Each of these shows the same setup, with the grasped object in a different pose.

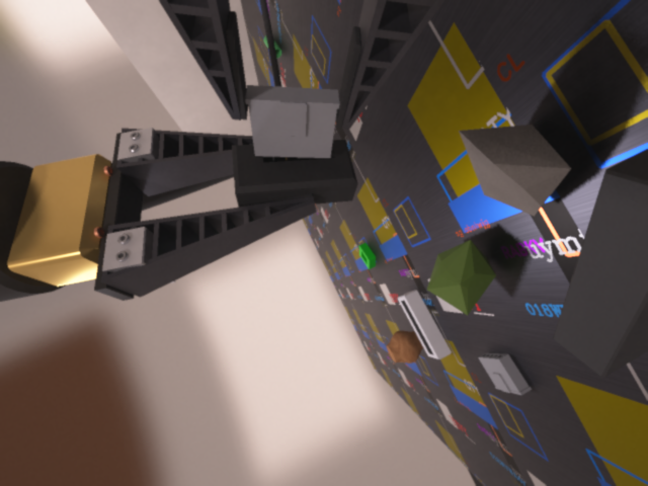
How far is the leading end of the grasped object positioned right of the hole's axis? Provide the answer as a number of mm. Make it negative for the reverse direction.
-2.7

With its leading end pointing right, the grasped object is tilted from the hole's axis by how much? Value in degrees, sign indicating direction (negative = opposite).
+1

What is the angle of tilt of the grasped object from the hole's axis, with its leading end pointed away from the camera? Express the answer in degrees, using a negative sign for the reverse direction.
-6
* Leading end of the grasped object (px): [293, 150]
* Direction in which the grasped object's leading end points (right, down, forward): [-0.09, 0.53, 0.85]

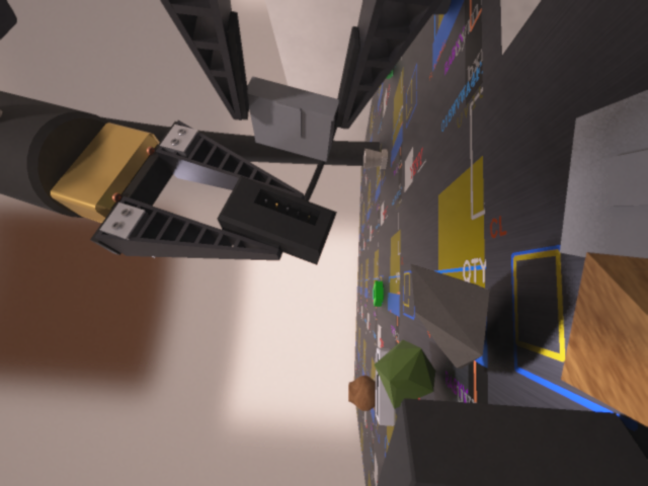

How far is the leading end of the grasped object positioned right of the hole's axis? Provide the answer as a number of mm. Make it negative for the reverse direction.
+1.9

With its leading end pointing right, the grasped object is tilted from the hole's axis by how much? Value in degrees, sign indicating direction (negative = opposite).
+3

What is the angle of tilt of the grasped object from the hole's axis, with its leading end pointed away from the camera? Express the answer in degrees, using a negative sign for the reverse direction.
-1
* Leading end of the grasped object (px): [293, 145]
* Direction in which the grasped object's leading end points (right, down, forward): [-0.07, 0.37, 0.92]

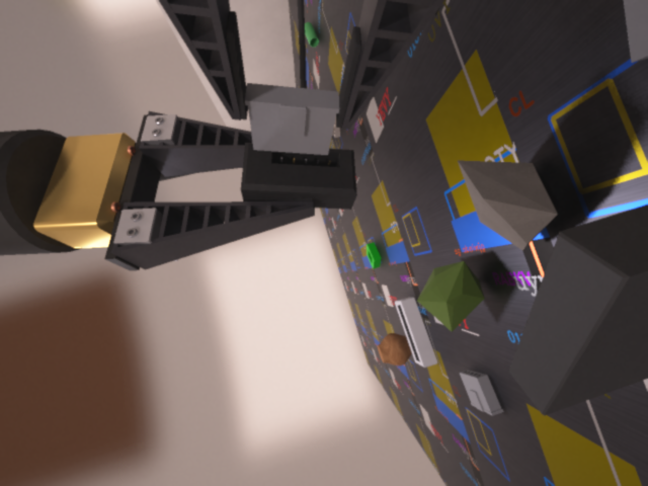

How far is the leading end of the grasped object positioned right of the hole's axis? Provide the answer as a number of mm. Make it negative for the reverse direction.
-7.4

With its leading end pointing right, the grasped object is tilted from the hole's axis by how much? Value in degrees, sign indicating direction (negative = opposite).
0

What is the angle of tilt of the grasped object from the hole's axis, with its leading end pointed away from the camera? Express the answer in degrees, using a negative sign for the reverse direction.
0
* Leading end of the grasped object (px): [291, 145]
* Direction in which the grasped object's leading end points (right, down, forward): [-0.12, 0.38, 0.92]

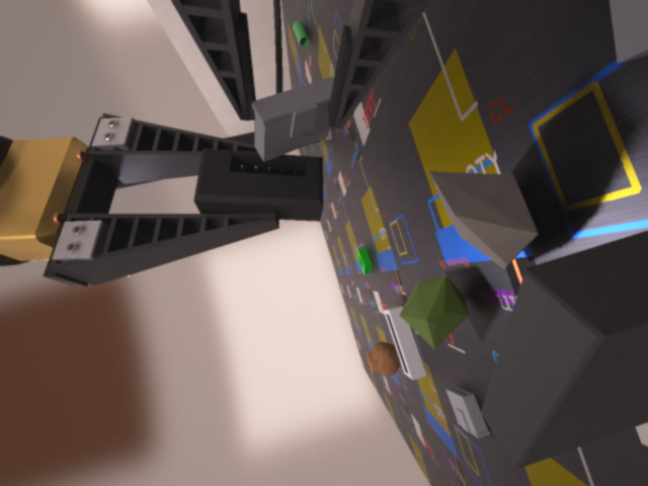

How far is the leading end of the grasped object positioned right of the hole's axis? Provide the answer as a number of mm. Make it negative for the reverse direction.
+10.6

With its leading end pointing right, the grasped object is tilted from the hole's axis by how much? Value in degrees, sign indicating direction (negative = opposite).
-4

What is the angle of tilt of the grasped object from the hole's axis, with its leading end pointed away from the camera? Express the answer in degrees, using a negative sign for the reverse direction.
+5
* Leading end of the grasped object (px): [292, 142]
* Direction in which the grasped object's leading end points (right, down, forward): [-0.20, 0.30, 0.93]

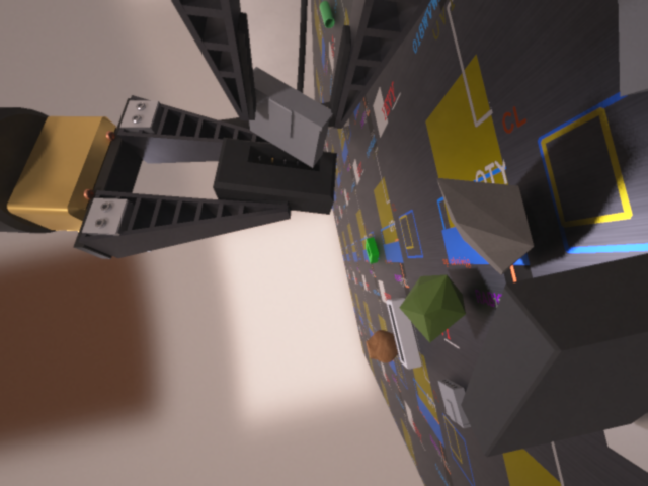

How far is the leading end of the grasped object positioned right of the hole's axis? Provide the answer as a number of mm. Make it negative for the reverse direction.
+0.6

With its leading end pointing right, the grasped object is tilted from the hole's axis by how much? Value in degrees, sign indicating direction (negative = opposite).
-1

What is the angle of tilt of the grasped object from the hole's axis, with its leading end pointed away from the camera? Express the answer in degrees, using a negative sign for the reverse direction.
-1
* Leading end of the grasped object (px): [286, 143]
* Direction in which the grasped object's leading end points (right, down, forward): [-0.15, 0.33, 0.93]

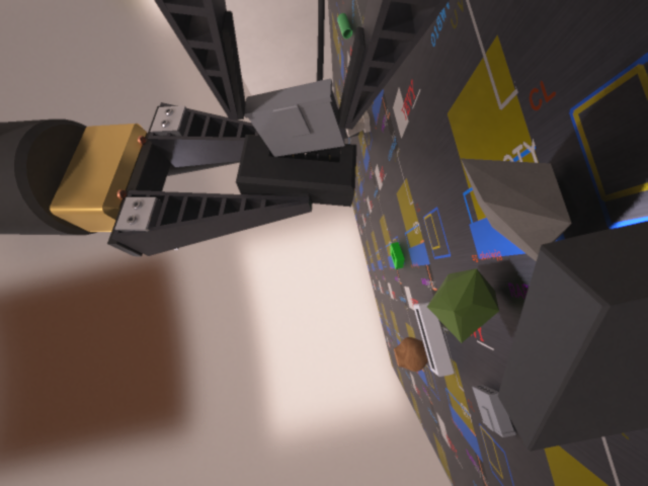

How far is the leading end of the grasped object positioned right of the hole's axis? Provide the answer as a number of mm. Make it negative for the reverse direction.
+2.0

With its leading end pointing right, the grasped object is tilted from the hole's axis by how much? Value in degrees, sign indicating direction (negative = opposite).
+18

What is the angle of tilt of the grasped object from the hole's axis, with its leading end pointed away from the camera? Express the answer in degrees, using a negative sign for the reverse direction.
-1
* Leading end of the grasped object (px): [309, 144]
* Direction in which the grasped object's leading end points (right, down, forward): [0.28, 0.36, 0.89]

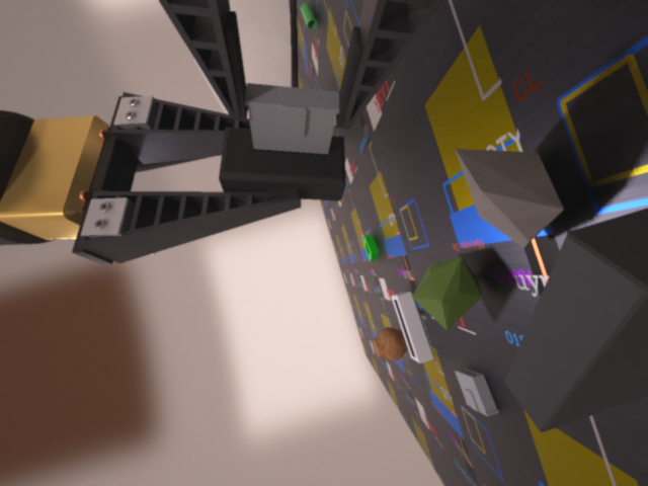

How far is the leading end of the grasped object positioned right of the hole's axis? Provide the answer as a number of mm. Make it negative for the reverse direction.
0.0

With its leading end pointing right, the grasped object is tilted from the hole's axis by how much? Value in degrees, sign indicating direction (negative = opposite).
0

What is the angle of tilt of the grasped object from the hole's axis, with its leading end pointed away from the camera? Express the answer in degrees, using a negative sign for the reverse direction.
0
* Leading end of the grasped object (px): [291, 144]
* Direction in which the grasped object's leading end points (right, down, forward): [-0.12, 0.35, 0.93]

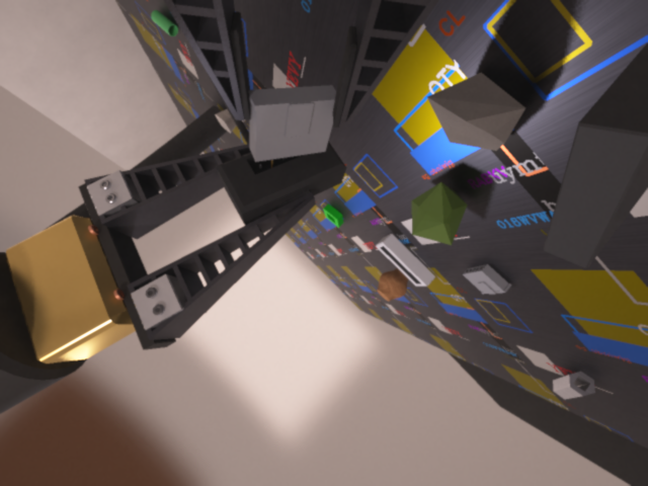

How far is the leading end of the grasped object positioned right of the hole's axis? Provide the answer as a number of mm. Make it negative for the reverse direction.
+2.4

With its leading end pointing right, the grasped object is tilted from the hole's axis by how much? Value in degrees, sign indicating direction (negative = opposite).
-5

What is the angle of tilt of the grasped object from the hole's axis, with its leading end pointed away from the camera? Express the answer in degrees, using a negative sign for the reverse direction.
-11
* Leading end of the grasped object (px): [288, 150]
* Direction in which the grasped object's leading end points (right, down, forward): [-0.21, 0.51, 0.83]
